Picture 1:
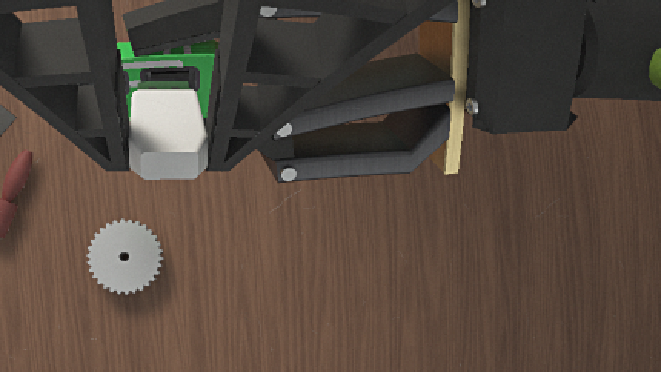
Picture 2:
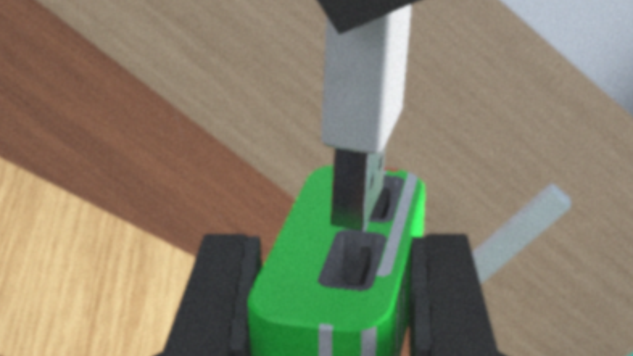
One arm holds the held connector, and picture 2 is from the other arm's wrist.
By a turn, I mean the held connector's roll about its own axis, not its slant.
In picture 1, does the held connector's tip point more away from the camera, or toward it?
Away
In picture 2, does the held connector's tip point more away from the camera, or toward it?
Away
